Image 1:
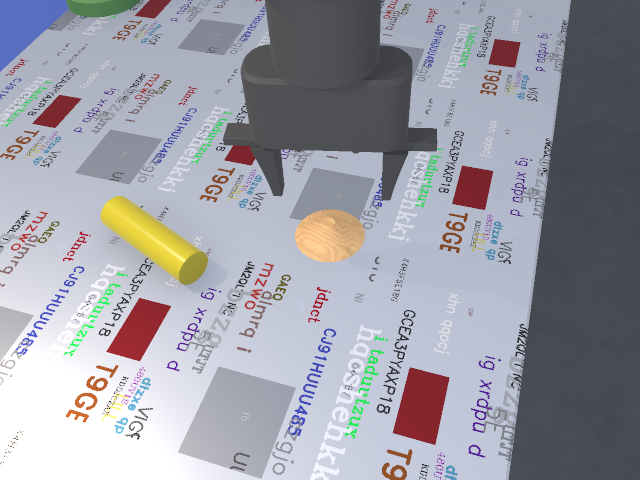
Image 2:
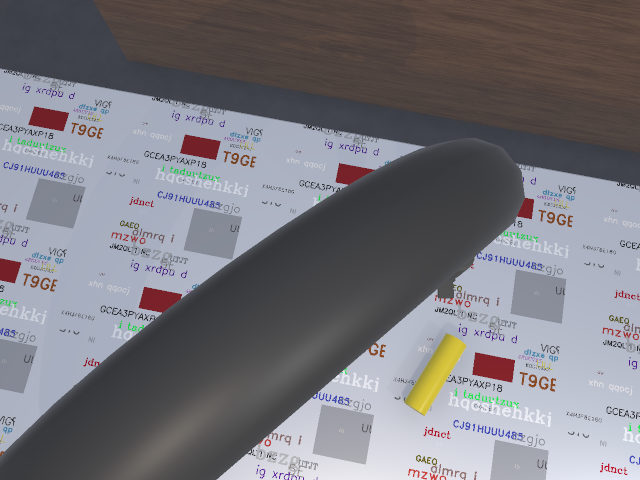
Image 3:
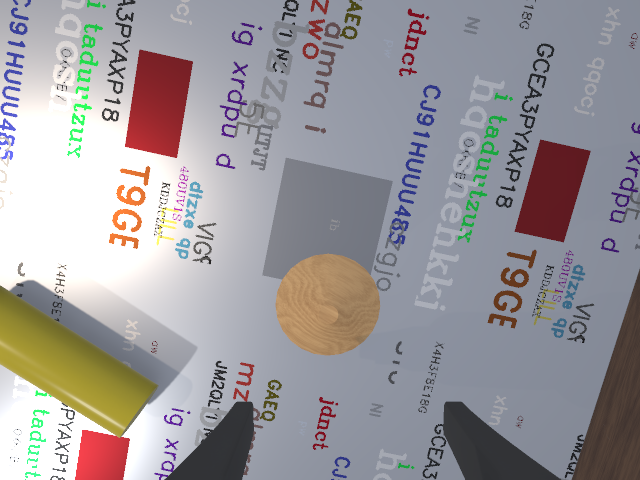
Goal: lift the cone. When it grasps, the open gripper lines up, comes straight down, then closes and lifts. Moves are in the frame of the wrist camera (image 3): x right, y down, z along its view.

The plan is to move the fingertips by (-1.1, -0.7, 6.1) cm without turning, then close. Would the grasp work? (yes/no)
no
